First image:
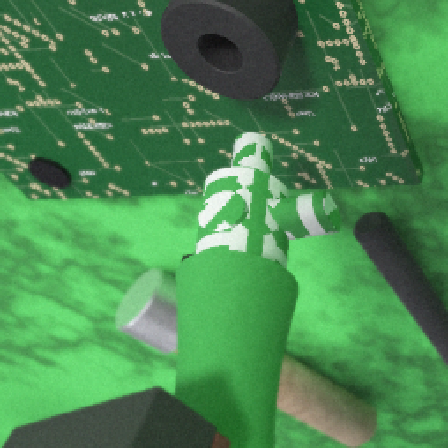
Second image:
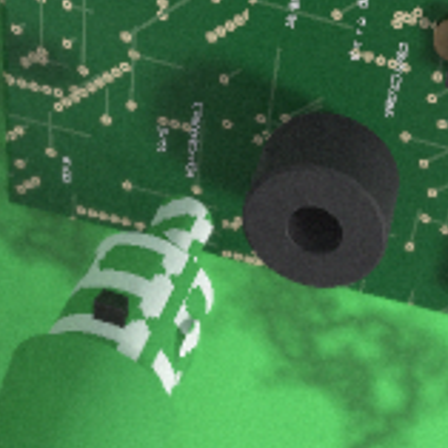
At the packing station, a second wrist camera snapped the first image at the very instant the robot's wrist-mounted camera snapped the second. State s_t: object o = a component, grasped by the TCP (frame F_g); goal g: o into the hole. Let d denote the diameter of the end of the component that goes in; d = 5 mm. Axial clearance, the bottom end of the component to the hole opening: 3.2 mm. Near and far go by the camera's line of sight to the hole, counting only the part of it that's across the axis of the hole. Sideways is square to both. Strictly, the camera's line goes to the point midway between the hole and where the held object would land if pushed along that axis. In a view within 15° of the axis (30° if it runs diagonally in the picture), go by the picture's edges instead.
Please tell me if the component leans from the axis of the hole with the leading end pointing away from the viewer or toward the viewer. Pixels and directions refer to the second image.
Toward
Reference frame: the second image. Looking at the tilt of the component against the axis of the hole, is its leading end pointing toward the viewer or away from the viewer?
Toward
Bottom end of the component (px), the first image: (254, 145)
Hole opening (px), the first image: (220, 54)
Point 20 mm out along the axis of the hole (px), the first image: (167, 170)
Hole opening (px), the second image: (314, 231)
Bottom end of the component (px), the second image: (187, 214)
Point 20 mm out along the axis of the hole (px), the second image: (274, 367)
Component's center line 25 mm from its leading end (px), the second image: (82, 417)
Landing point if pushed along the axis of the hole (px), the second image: (195, 195)
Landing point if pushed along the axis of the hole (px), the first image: (260, 128)
